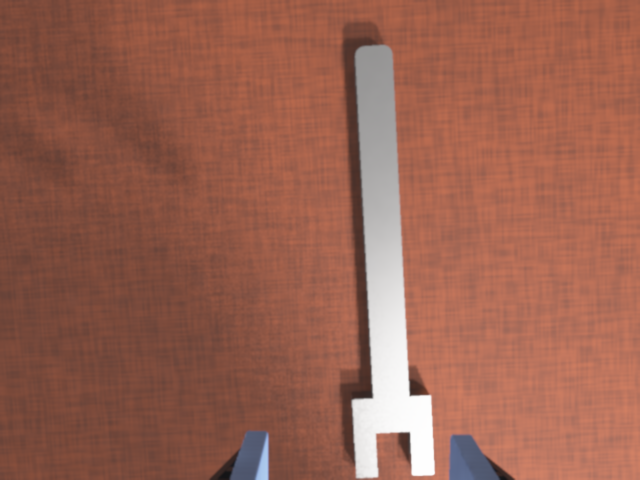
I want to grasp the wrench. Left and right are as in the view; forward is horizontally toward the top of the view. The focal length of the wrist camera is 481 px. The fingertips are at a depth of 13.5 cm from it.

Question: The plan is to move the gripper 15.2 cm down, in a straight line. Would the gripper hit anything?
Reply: Yes.
